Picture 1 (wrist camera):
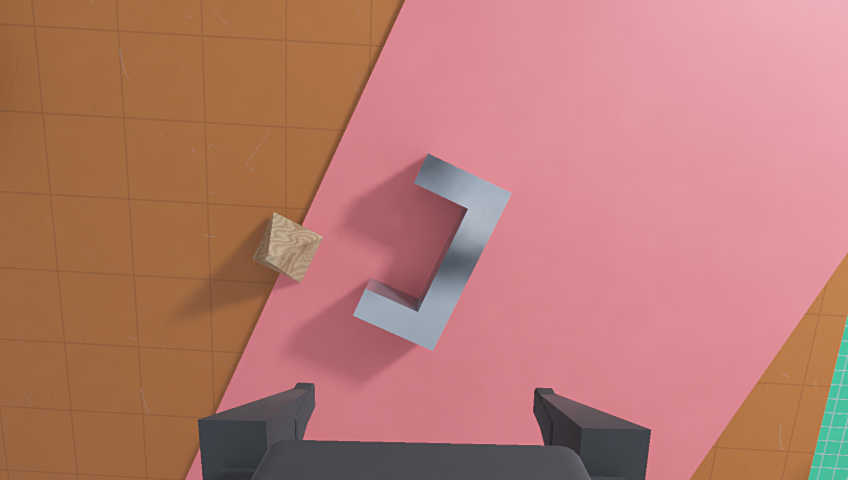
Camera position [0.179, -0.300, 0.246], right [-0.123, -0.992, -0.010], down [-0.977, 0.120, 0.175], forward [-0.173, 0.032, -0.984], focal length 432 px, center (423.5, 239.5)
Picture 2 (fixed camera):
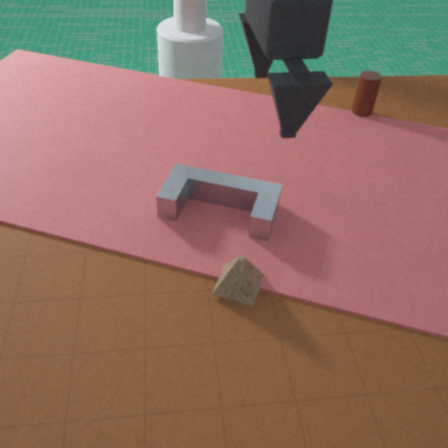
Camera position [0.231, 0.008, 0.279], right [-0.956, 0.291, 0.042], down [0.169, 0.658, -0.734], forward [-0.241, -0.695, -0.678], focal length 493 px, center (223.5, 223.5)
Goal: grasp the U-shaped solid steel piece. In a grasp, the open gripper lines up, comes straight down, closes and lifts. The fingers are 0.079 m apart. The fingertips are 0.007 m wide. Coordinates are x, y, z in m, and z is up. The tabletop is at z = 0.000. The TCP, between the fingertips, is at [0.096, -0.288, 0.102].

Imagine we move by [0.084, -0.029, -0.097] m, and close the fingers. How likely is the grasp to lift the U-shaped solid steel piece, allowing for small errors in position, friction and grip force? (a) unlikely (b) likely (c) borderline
a

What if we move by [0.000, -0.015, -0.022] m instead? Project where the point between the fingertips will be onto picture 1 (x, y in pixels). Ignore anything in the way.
[459, 365]

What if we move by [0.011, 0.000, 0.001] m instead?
[420, 370]
